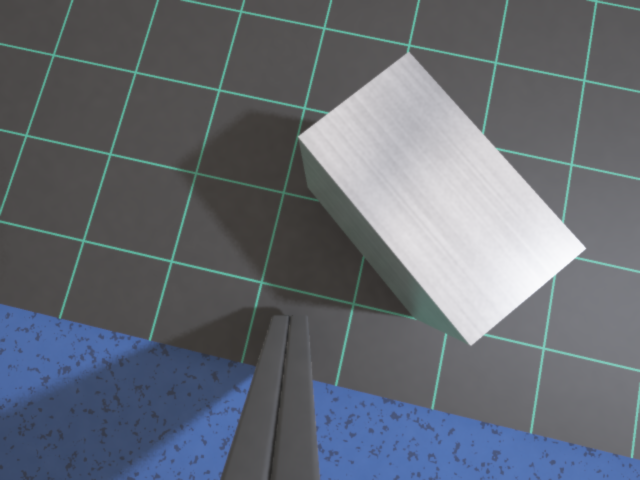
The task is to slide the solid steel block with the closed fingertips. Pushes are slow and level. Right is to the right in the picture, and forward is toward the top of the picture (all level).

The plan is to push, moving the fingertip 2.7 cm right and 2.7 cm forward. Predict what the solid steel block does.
It slides along with almost no turn.
